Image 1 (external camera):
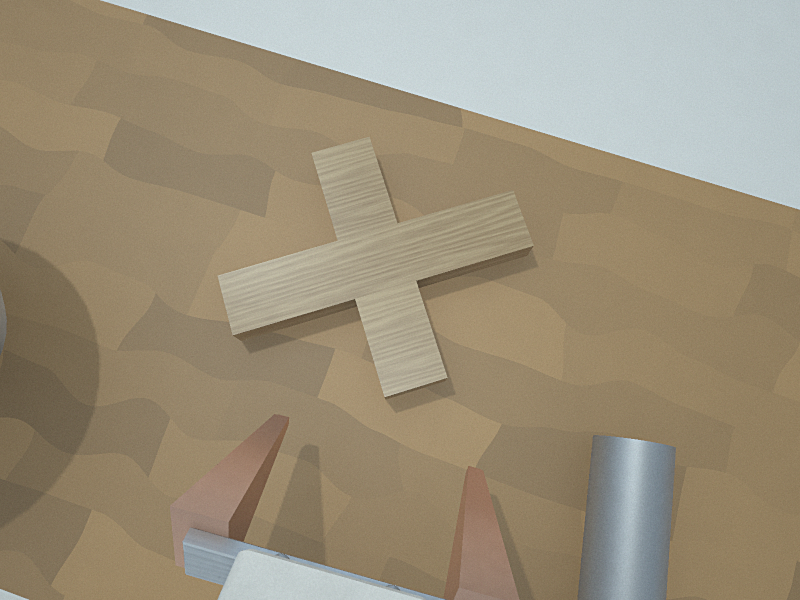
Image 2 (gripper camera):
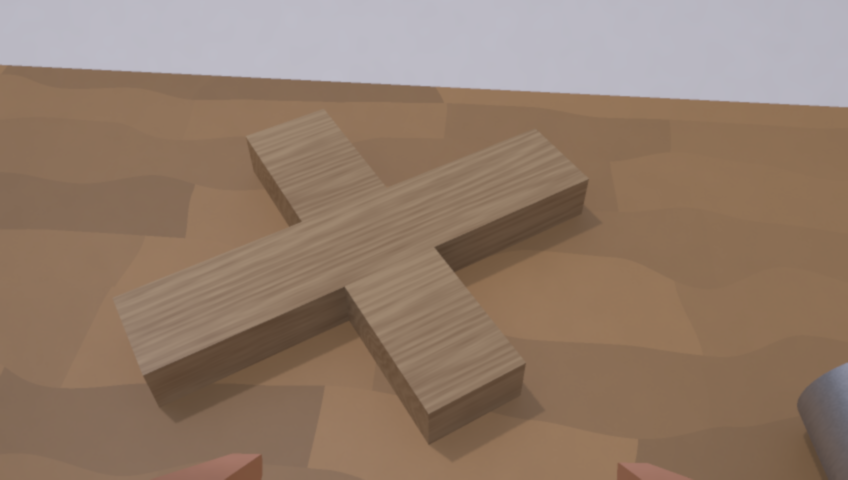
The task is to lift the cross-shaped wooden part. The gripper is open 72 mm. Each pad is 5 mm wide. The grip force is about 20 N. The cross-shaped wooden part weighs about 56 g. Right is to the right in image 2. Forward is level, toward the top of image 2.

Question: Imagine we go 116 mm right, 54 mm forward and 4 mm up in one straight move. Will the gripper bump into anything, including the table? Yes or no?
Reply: Yes
